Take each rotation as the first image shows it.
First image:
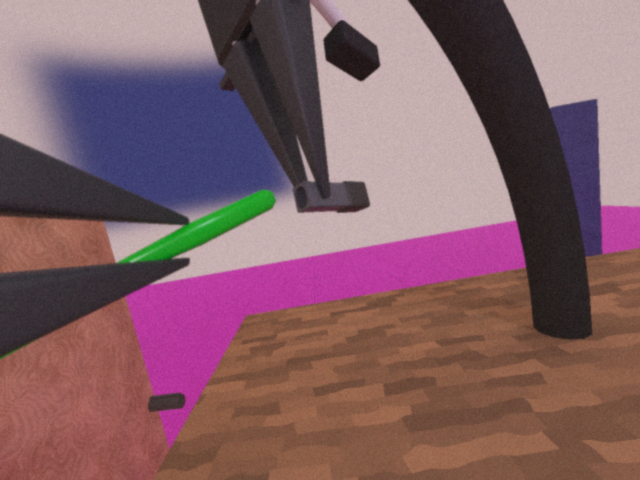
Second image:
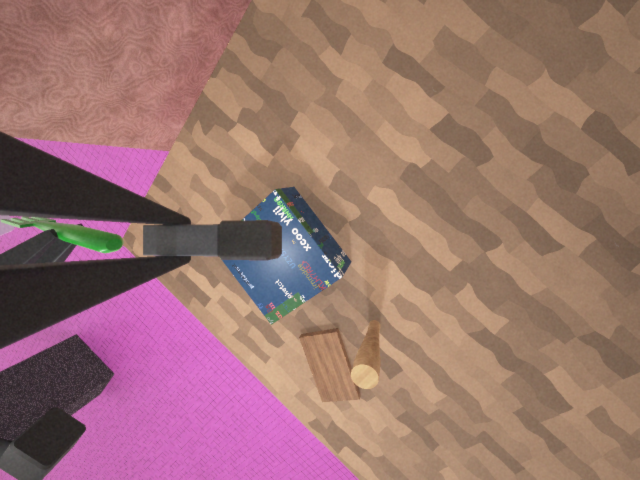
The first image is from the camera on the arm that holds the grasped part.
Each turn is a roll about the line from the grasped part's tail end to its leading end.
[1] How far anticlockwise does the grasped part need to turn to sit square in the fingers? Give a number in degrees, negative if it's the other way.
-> 2.8

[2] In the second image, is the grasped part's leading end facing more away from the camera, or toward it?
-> toward

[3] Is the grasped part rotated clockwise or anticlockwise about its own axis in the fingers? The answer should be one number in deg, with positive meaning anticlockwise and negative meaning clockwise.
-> -2.8

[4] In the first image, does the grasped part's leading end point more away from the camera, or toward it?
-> away
